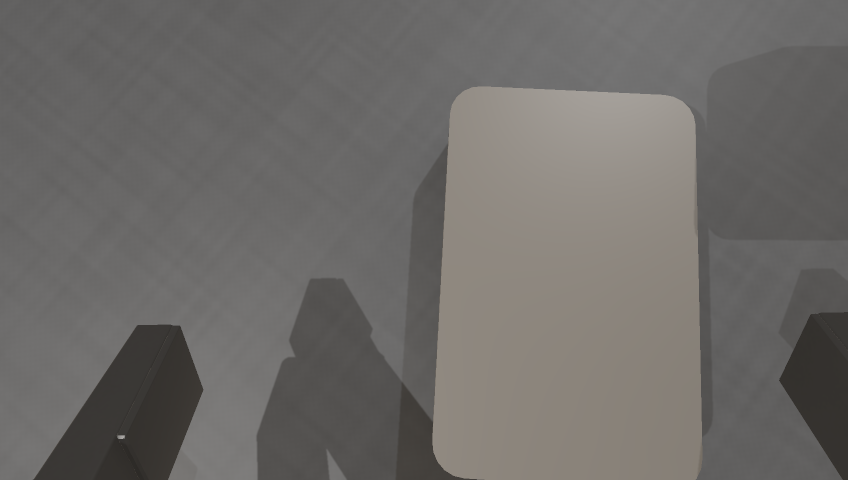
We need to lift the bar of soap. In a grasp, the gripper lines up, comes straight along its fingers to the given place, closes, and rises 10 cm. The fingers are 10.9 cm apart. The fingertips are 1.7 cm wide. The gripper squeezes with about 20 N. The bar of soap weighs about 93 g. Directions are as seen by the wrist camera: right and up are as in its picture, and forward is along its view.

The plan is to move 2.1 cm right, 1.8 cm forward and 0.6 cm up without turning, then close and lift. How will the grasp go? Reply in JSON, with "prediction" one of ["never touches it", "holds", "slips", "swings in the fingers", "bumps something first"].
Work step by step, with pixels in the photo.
Open fingertips: (324, 314) and (839, 305)
Their height above the table: 2.5 cm
Way in: clear.
The fingers overlap it by 0.8 cm from their tips.
Width at the pads: 5.5 cm
Once gripped, the pads press on it head-on.
Weight: about 93 g
Center of mass: (557, 282)
The pads can hold that.
Answer: {"prediction": "holds"}
